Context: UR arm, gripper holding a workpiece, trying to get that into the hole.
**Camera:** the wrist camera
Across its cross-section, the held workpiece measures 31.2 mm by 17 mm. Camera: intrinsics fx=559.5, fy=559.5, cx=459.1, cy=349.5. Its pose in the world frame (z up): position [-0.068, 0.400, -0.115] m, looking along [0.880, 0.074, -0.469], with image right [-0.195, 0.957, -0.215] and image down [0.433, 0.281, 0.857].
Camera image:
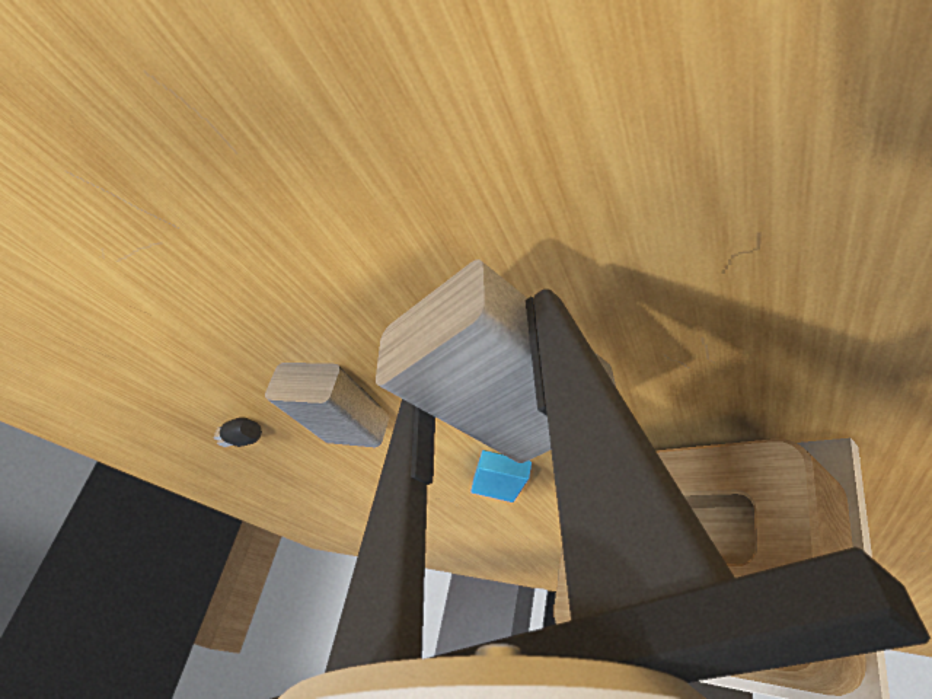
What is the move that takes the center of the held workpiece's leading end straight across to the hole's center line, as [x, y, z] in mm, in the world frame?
[1.5, -0.9, 6.3]
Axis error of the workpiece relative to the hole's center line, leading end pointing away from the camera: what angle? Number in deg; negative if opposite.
0
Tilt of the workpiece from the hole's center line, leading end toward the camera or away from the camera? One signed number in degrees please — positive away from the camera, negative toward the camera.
0
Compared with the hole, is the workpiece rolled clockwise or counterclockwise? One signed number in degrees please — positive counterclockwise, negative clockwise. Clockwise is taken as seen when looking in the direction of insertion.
+18
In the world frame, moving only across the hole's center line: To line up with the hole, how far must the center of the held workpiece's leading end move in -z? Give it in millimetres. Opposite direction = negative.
-6.3
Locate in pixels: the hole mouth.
(694, 526)
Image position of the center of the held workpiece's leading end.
(560, 413)
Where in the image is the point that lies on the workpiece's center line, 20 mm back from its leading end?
(506, 376)
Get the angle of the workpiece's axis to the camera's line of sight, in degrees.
46 degrees
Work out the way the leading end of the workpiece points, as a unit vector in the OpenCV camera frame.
[0.71, 0.47, 0.53]
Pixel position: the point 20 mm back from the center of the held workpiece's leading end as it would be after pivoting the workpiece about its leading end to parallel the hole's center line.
(506, 376)
